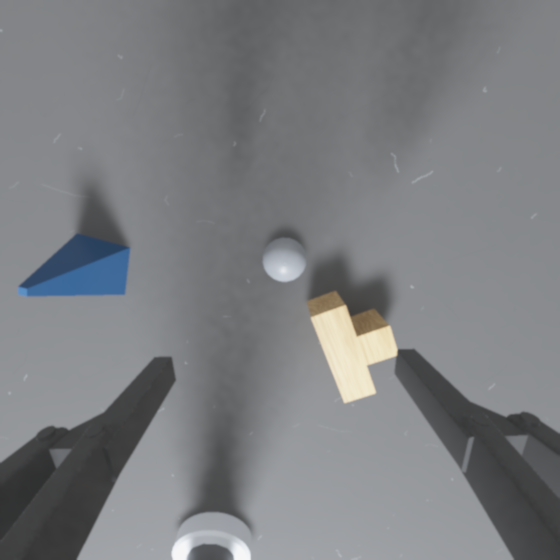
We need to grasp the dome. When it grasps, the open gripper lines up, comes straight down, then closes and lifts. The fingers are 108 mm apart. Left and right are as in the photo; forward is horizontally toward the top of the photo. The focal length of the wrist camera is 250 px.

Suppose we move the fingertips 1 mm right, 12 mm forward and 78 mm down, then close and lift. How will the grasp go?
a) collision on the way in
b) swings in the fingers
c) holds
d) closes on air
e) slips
d
